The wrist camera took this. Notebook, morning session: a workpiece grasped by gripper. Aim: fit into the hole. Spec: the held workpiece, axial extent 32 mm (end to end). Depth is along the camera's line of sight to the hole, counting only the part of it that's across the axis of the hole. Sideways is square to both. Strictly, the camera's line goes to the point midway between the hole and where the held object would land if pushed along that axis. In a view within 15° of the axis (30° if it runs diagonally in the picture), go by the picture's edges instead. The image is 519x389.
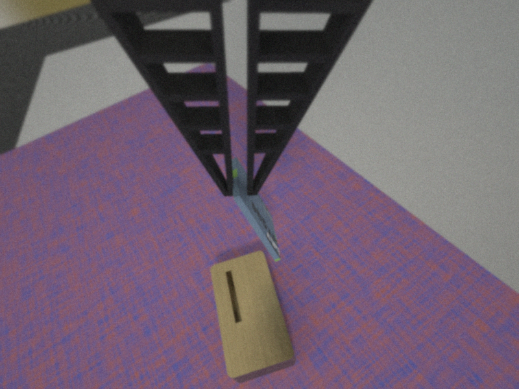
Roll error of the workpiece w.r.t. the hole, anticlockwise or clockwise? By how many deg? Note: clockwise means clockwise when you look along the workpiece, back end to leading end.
Clockwise, 5°
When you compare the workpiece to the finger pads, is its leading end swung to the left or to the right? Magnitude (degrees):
Right, 26°
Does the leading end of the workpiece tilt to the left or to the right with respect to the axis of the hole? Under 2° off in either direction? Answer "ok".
Right
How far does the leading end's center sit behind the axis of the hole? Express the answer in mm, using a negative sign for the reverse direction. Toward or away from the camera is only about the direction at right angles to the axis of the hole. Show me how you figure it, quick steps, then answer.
Leading end at (273, 237), hole at (233, 295)
Gap along the axis ≈ 32.0 mm
Pushed straight in, it lands at (281, 272)
Its miss has a component of 1.3 px away from the viewer
Scale that way ≈ 2.03 px/mm
Offset = 1.3 / 2.03 = 0.6 mm
Answer: 0.6
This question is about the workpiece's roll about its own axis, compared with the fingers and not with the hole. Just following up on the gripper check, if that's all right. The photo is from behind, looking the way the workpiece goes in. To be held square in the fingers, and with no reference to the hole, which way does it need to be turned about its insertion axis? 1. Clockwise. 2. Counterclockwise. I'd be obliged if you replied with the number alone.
1
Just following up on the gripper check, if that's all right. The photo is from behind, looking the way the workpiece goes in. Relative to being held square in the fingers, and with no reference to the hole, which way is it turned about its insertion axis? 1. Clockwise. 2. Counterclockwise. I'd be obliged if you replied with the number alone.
2
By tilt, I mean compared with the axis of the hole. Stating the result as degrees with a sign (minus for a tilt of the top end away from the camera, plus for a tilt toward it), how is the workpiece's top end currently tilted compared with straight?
-17°
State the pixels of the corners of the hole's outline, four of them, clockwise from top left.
(225, 272), (231, 270), (242, 321), (235, 323)
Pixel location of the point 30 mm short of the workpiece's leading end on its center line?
(237, 180)
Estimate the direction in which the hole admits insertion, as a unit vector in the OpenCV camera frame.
[0.15, 0.63, 0.76]
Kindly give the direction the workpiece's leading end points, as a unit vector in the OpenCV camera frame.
[0.42, 0.71, 0.56]
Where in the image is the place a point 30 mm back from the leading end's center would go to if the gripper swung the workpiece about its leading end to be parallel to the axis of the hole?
(262, 187)
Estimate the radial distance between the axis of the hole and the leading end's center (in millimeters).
24.5 mm
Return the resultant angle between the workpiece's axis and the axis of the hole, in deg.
20°
